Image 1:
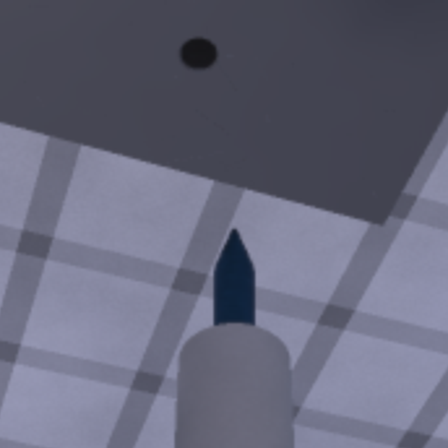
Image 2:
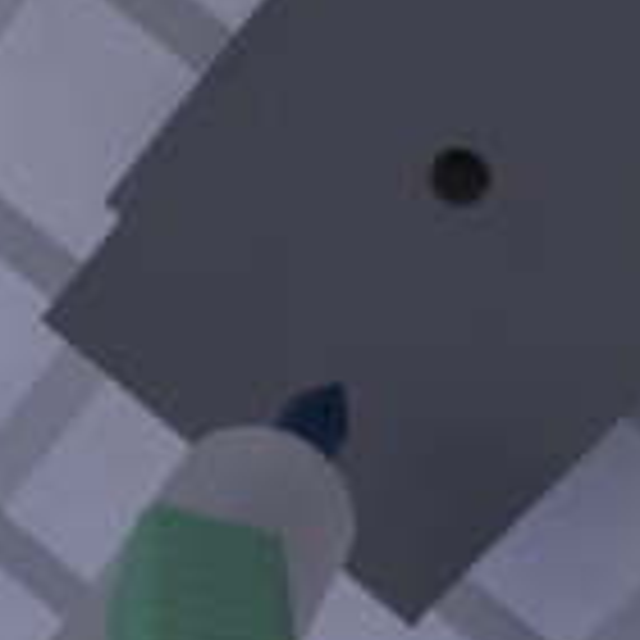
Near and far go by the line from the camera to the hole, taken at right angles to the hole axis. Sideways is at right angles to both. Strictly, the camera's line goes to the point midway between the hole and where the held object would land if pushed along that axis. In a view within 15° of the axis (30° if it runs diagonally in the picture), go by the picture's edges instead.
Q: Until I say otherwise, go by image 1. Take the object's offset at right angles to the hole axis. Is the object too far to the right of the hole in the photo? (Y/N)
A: Y
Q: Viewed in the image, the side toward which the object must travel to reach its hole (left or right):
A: Left
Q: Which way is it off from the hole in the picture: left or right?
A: Right
